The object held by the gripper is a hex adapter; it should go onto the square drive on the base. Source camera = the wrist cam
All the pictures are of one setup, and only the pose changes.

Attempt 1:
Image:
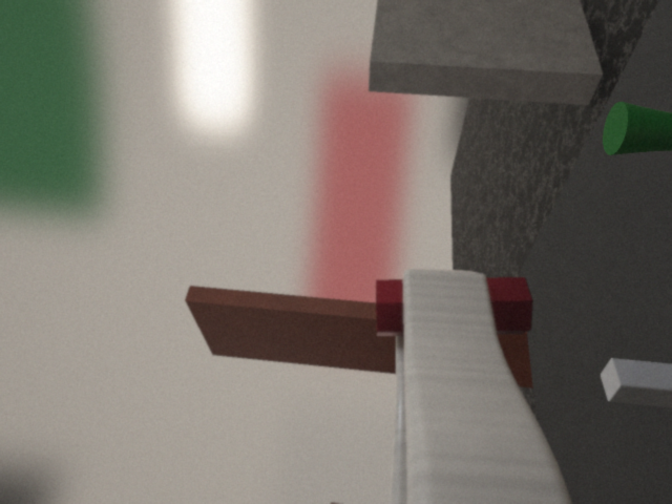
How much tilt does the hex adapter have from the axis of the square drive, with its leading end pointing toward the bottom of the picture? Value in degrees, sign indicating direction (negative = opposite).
-6.2
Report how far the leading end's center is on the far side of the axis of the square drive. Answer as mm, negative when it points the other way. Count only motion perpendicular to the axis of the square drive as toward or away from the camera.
12.6
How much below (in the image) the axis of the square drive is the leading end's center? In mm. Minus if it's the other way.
-13.8
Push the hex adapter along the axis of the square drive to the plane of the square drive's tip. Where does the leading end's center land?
[585, 311]

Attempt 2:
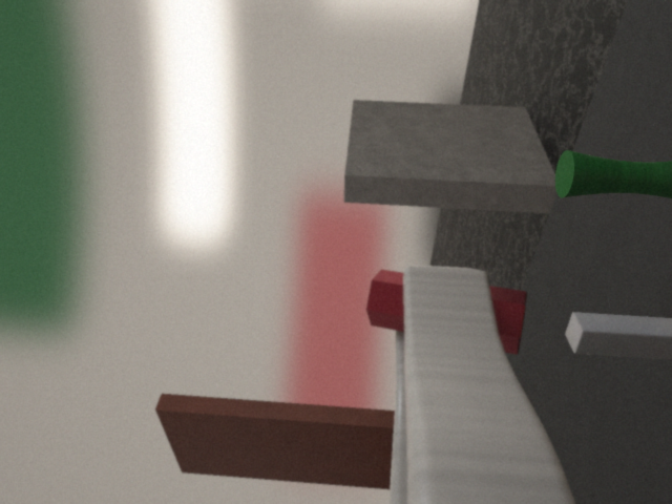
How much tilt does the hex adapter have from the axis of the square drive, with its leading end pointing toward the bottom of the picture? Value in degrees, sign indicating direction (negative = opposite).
6.8
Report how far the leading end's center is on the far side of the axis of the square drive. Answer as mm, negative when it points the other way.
3.3
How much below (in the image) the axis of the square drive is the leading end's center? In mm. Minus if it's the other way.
-1.3
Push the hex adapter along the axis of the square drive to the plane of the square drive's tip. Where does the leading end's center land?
[567, 325]

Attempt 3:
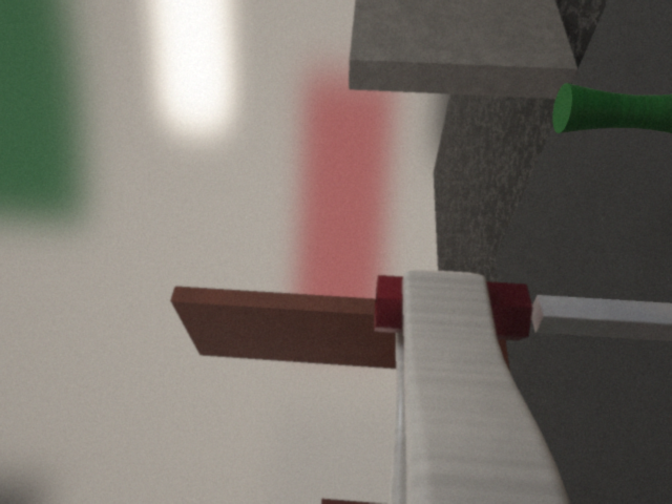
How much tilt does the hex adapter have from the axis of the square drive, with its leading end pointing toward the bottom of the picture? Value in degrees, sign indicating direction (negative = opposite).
0.0
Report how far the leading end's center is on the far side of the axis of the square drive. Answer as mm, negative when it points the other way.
0.0
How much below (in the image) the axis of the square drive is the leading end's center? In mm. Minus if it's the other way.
0.0
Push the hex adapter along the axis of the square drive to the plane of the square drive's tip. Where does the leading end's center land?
[536, 313]

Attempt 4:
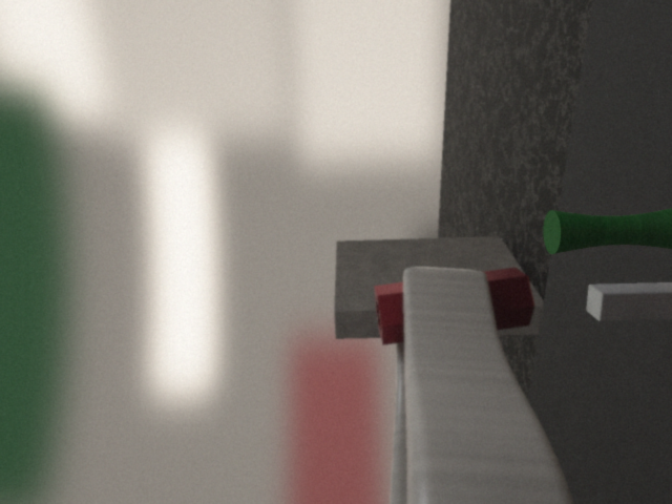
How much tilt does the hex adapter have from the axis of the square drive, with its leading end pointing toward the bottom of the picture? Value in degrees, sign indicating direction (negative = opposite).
-6.1
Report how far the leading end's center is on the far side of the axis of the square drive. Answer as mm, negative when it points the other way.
5.9
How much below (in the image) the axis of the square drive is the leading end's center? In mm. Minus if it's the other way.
-1.8
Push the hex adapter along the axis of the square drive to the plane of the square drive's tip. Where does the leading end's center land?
[581, 294]

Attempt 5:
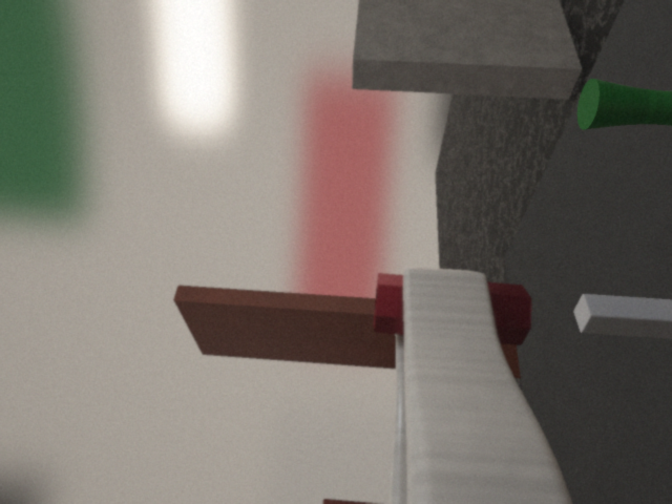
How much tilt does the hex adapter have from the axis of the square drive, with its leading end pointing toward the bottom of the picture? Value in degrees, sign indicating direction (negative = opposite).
1.1
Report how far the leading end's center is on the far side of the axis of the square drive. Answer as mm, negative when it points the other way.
4.0
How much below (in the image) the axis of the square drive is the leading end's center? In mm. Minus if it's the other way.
1.3
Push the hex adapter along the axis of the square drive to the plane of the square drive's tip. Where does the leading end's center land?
[574, 318]

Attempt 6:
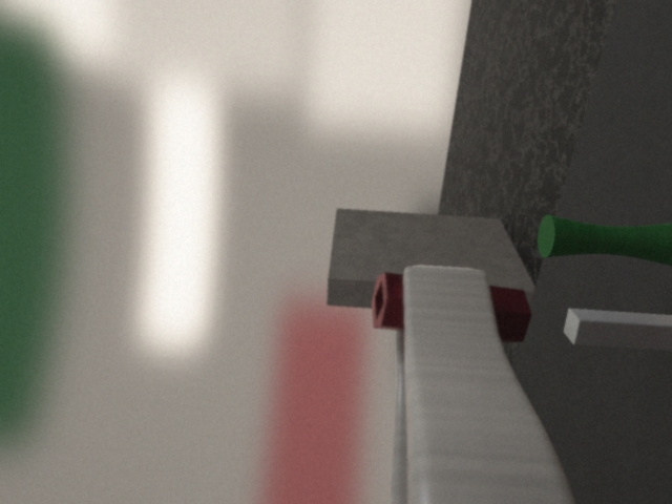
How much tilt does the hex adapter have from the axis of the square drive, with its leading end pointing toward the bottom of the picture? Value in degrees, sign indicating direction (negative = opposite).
2.7
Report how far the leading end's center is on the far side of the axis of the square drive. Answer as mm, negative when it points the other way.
3.1
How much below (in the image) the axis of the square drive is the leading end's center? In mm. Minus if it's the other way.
-1.2
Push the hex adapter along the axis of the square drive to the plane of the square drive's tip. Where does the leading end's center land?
[565, 320]

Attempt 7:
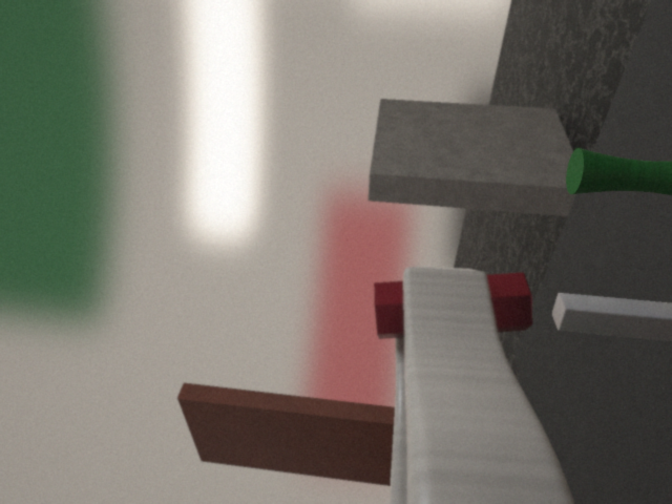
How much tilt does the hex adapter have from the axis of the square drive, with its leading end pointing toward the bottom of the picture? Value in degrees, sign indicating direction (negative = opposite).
-9.3
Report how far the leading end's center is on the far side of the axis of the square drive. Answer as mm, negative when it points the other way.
-1.1
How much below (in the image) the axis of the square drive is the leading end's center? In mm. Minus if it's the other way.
-1.5
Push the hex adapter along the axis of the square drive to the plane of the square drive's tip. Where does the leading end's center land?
[560, 305]

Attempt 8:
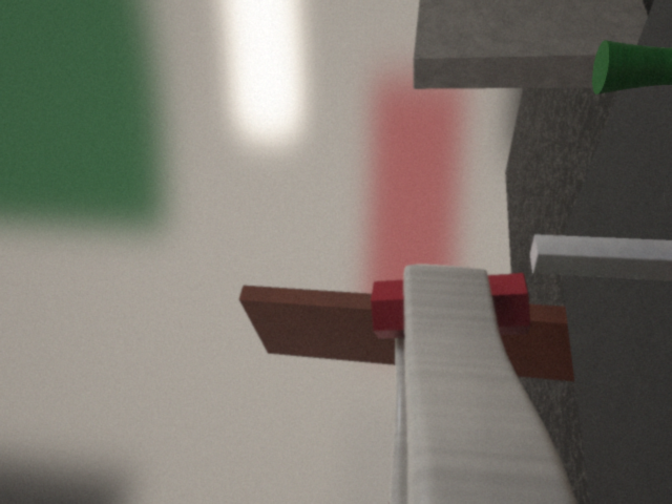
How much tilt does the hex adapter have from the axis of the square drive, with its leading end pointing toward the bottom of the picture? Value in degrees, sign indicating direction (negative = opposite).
-6.7
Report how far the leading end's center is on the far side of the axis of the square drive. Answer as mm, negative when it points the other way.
0.7
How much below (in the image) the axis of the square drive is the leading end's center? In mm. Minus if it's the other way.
11.1
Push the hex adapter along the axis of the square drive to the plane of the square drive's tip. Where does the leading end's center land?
[530, 304]
